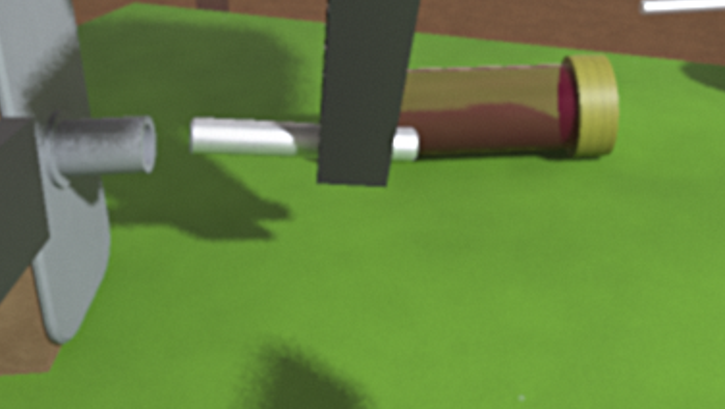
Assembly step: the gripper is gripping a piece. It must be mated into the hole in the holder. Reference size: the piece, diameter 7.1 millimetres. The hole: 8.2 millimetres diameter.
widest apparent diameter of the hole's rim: 41 px
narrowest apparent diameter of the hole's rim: 11 px
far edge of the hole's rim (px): (153, 143)
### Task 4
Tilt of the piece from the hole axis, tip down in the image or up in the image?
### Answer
up
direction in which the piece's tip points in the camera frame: [-0.97, -0.07, -0.25]
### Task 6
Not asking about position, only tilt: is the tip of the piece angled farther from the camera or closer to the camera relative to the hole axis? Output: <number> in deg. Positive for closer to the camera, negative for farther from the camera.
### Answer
10
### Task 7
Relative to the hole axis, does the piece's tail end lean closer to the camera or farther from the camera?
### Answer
farther
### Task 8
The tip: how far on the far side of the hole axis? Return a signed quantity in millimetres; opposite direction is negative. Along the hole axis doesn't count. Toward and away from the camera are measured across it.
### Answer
0.4
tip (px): (190, 135)
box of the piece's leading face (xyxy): [189, 121, 191, 150]
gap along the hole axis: 8.3 mm
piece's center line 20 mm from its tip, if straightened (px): (290, 130)
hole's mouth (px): (148, 144)
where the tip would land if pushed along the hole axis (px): (148, 137)
